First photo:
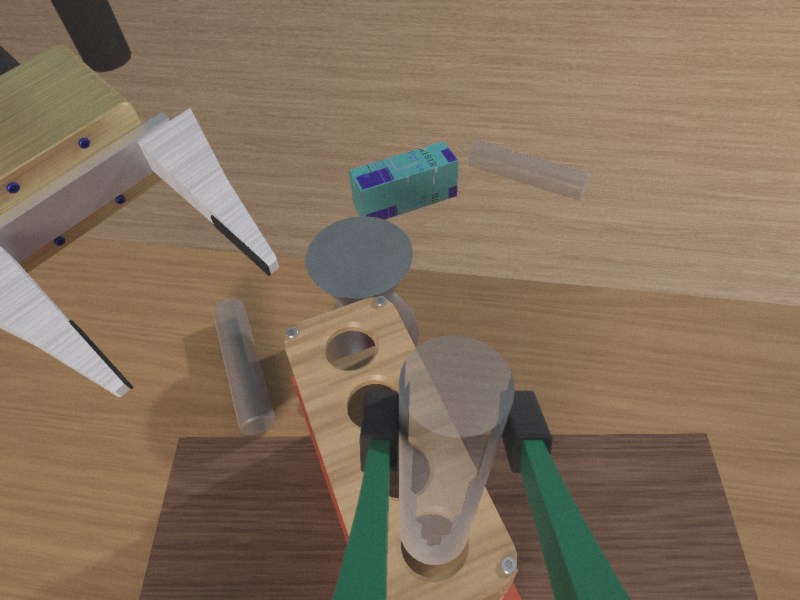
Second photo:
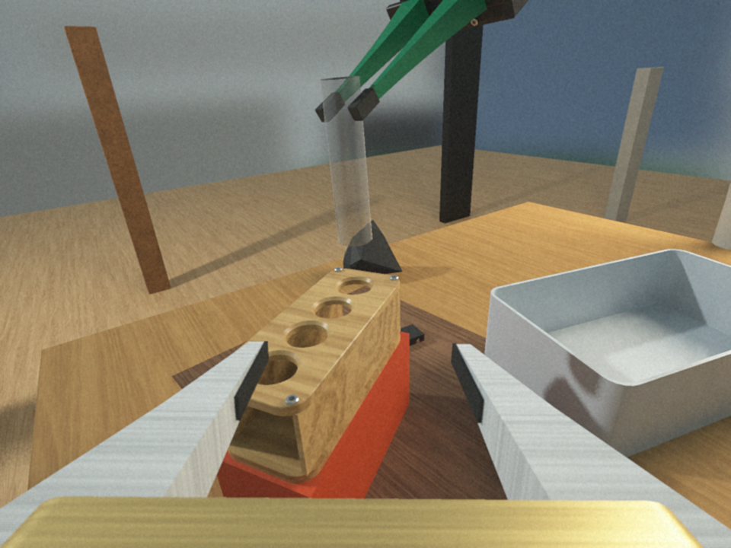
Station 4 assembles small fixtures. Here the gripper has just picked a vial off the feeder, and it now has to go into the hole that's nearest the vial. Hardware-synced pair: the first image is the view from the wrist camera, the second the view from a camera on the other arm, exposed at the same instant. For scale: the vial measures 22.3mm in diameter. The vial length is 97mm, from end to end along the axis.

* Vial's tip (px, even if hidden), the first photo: (433, 529)
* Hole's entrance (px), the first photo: (432, 542)
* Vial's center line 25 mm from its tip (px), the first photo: (437, 504)
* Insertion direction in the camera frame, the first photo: [0.05, 0.59, 0.80]
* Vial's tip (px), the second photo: (355, 241)
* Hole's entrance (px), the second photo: (354, 285)
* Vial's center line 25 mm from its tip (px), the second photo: (352, 204)
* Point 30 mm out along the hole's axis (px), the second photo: (351, 244)
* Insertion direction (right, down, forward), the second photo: [0.05, 0.90, 0.43]
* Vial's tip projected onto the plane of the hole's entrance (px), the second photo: (358, 283)
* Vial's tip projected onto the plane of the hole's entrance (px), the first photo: (434, 553)

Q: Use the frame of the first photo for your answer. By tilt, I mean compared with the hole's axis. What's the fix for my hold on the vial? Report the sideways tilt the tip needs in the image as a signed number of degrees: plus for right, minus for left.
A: 3°

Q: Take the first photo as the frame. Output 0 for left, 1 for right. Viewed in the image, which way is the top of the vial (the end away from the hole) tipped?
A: 1

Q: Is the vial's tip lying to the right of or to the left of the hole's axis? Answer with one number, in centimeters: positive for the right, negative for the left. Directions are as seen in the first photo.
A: 0.1

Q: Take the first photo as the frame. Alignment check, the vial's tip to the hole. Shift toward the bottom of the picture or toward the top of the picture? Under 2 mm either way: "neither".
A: Up

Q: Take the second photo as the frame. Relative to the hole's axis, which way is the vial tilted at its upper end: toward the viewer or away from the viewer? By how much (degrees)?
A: 2° away

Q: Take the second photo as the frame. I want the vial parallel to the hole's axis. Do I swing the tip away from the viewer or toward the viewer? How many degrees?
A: 2° away
